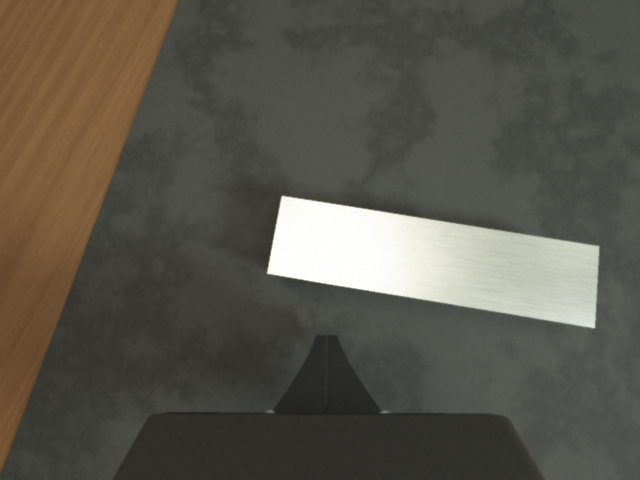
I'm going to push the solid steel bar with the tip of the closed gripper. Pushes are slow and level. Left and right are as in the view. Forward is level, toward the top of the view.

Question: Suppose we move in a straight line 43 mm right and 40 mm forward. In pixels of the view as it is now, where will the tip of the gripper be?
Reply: (413, 260)

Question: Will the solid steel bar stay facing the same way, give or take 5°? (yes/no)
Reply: no

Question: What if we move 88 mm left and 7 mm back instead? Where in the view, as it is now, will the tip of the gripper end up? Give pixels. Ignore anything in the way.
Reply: (145, 357)

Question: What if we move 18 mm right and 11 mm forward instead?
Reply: (363, 321)
